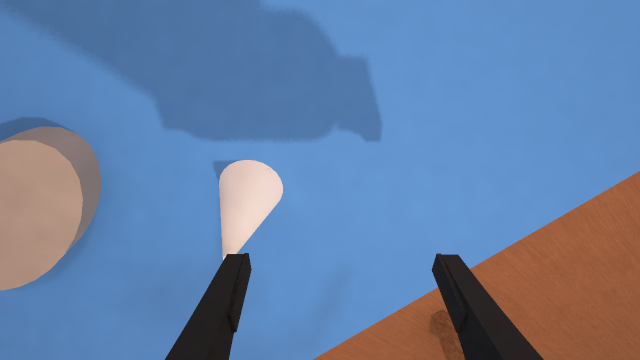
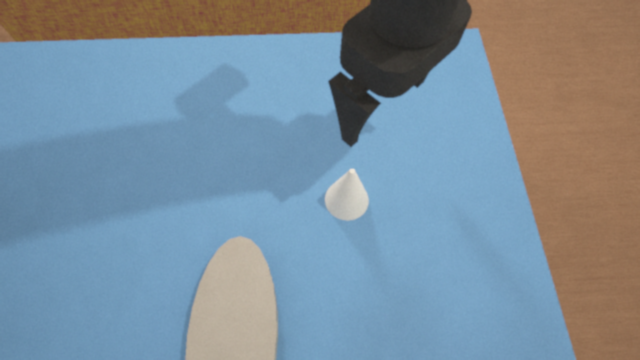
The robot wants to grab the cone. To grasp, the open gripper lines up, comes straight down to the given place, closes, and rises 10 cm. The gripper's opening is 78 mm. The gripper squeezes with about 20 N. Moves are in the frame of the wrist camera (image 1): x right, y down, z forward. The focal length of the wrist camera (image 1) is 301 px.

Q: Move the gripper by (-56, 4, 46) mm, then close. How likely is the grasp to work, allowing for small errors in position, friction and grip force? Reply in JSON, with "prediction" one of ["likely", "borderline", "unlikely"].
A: {"prediction": "unlikely"}
